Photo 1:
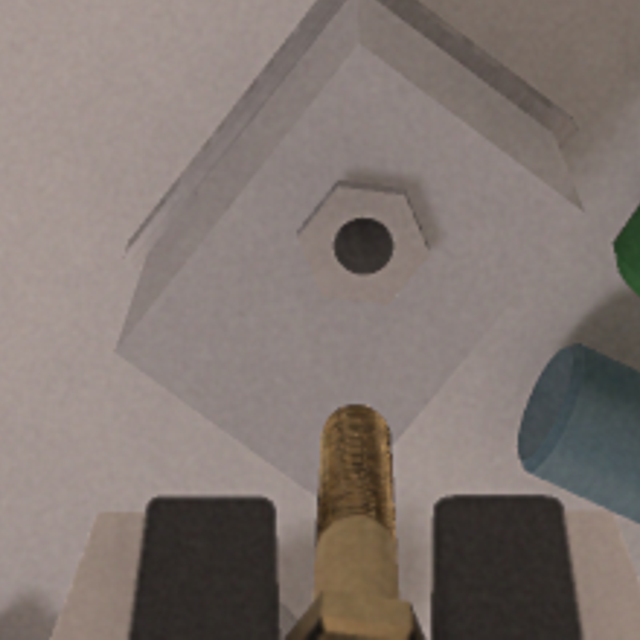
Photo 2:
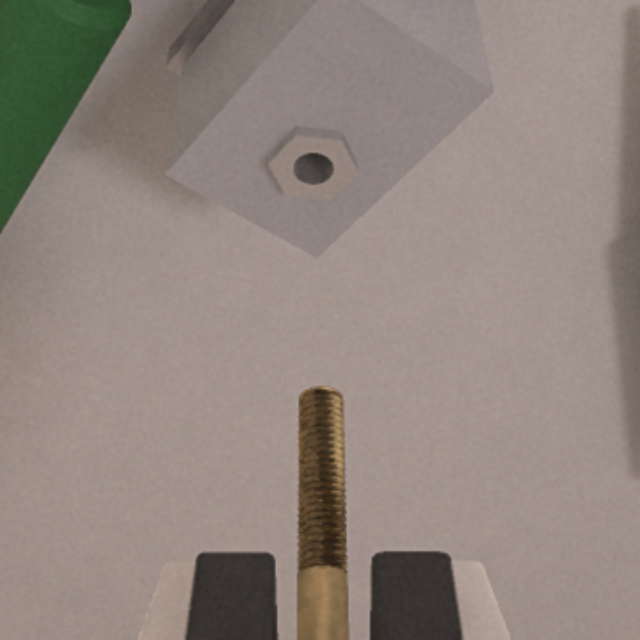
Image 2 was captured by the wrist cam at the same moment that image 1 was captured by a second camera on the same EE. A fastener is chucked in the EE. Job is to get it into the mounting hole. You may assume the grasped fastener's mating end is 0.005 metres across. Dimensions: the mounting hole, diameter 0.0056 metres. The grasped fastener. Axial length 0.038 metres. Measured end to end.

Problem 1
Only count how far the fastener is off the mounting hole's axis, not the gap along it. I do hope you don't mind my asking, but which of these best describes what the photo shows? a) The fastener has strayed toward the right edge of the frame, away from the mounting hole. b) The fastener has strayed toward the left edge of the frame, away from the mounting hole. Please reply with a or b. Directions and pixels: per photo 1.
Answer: b
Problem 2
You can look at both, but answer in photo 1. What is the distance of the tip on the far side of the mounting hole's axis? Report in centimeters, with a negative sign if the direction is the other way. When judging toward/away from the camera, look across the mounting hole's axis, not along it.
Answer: 0.01
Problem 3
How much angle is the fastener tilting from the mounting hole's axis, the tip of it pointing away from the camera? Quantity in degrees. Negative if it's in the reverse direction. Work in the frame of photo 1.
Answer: 6
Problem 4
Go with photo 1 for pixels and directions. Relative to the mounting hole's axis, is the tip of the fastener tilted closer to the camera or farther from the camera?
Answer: Farther
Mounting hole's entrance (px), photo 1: (363, 246)
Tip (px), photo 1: (355, 436)
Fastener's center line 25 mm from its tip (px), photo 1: (356, 591)
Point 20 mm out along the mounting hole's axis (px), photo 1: (365, 330)
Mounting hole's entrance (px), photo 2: (313, 168)
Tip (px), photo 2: (321, 397)
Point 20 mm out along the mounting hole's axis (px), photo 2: (313, 273)
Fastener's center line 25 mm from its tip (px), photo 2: (322, 626)
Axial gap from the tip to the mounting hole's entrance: 3.92 cm
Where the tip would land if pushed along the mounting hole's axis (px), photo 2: (319, 168)
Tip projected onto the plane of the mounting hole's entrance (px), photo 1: (354, 247)
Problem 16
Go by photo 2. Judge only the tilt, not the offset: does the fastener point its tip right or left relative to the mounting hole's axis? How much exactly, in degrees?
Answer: 0°
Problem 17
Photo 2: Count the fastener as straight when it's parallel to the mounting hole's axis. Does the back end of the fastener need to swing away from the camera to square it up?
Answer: No
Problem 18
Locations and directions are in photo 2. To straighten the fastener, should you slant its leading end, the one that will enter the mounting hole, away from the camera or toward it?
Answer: away
